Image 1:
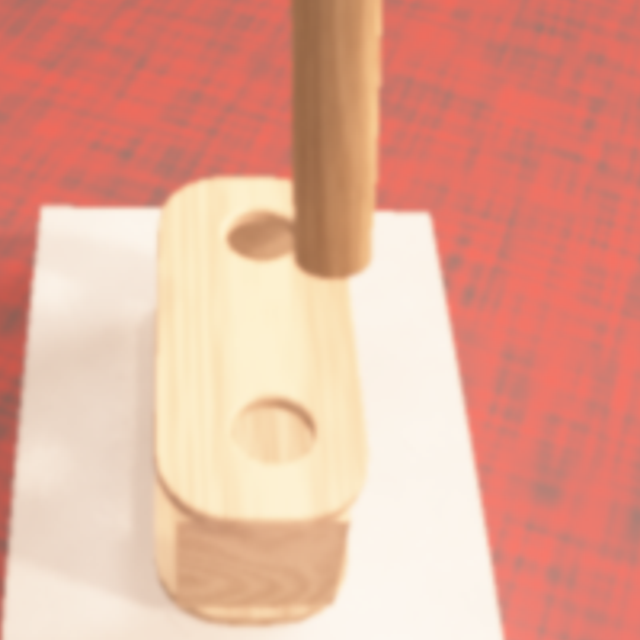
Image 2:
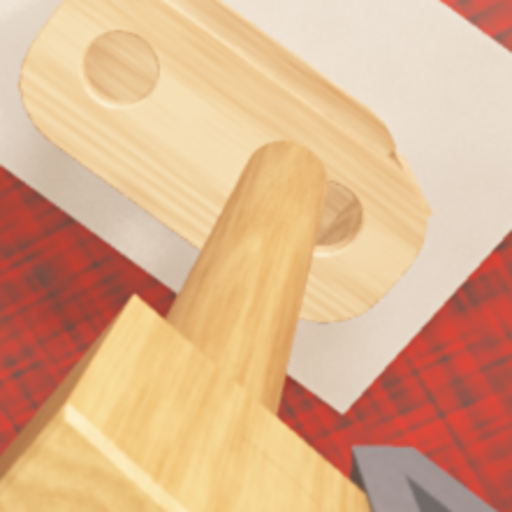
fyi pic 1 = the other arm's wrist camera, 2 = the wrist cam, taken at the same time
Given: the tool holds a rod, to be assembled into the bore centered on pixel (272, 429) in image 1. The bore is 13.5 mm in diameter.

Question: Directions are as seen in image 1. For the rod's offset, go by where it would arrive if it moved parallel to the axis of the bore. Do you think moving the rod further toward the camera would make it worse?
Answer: No

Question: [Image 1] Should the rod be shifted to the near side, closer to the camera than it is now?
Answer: Yes

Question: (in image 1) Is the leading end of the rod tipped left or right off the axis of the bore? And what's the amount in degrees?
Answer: 6 degrees right

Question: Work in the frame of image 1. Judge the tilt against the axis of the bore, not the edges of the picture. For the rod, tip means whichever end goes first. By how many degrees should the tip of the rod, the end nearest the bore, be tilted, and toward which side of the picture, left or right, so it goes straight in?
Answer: 6° to the left

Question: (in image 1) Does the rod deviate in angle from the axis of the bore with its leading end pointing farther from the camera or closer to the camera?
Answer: Closer

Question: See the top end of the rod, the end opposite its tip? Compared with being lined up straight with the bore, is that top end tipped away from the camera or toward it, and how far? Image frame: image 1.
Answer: Away from the camera, 8 degrees.

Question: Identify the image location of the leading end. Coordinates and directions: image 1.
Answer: (332,256)

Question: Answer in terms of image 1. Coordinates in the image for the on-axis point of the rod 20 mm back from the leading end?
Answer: (333,145)

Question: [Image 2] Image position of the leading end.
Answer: (285,181)

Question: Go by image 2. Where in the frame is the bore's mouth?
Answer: (322,218)

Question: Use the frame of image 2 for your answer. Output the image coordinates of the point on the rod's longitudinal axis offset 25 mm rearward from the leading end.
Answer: (258,254)

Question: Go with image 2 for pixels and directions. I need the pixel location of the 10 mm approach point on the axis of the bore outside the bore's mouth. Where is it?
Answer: (328,245)

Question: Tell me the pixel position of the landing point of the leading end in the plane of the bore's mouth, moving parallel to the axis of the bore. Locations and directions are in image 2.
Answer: (279,128)

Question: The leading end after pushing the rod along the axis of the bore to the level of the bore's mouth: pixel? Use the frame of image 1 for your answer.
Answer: (318,353)
